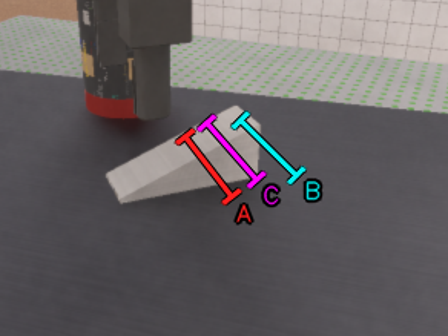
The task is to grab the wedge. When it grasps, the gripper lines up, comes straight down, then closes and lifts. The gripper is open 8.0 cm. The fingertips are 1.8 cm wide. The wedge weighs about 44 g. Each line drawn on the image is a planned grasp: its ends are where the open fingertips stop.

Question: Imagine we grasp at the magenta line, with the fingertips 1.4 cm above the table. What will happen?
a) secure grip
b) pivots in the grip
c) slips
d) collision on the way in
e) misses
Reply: a
